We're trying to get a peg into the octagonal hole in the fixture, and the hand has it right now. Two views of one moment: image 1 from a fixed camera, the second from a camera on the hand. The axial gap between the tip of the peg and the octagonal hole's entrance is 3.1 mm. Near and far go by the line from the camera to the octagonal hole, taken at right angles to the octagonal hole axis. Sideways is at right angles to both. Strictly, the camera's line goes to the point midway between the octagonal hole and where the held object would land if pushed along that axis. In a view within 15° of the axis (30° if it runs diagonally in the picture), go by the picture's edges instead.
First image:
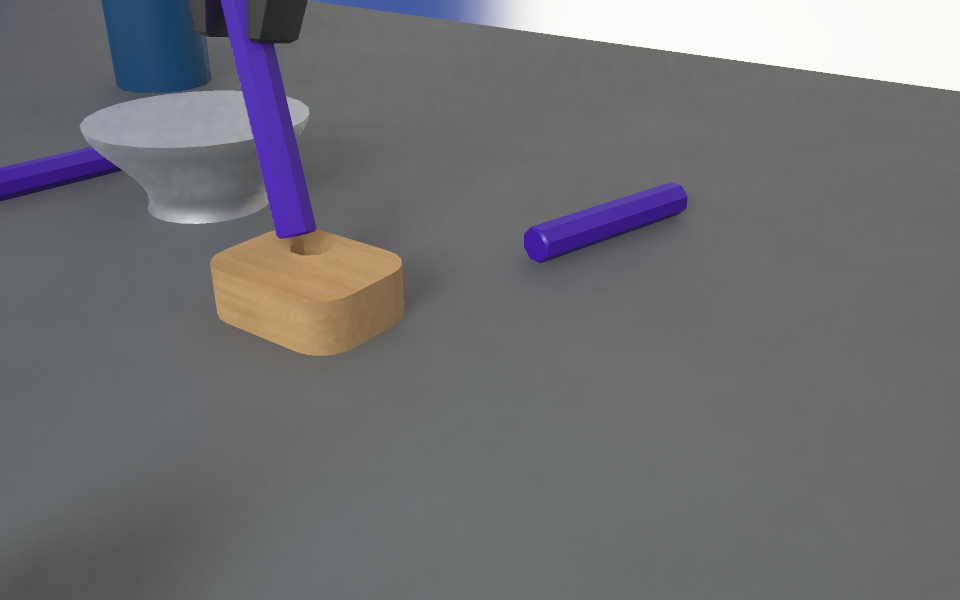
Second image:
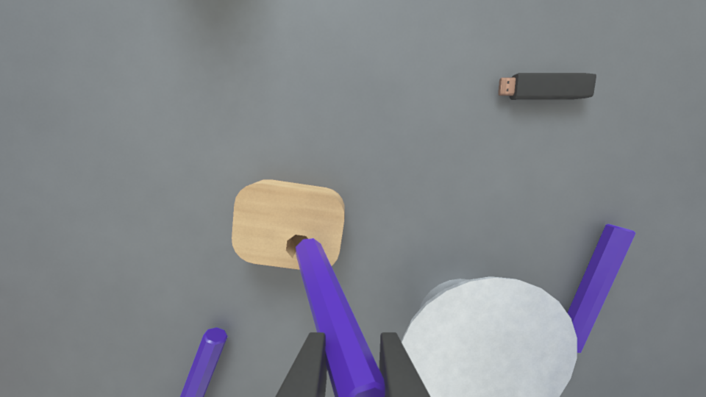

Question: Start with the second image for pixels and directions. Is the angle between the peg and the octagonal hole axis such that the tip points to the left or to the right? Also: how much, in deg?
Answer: 20.2 degrees left
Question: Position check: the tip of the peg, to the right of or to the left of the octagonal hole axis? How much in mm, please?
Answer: 4 mm right
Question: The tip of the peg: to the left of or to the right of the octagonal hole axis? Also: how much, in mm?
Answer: 4 mm right
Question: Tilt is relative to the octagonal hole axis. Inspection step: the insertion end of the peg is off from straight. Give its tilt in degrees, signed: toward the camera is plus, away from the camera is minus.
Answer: 1.8°
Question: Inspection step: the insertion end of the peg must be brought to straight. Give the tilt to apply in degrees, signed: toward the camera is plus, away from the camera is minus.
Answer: -1.8°
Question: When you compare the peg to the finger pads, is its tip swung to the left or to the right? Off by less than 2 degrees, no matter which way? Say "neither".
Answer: Left
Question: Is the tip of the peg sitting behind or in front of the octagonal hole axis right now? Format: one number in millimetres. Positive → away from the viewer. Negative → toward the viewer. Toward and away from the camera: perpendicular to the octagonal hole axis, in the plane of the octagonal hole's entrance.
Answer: -2
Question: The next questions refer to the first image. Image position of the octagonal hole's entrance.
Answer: x=311, y=247
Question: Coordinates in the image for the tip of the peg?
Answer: x=297, y=235
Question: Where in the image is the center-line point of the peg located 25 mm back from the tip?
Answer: x=278, y=154
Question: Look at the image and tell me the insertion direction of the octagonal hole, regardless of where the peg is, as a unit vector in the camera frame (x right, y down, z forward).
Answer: [0.00, 0.90, 0.45]
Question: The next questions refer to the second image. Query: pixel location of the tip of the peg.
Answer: x=308, y=249
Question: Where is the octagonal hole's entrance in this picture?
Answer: x=299, y=247
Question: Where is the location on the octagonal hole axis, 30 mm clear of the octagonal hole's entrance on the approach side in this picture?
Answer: x=285, y=275
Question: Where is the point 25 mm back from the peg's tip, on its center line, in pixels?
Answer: x=319, y=280
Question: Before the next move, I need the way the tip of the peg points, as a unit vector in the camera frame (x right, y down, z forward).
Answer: [-0.33, -0.34, 0.88]
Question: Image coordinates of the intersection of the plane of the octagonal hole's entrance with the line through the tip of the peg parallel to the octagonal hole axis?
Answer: x=309, y=246
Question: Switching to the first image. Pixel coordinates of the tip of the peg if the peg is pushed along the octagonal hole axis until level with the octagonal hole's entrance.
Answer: x=298, y=244
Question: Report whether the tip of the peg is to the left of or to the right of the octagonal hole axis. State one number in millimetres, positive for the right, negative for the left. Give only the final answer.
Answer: -4
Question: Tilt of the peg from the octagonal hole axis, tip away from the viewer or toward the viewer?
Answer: Toward
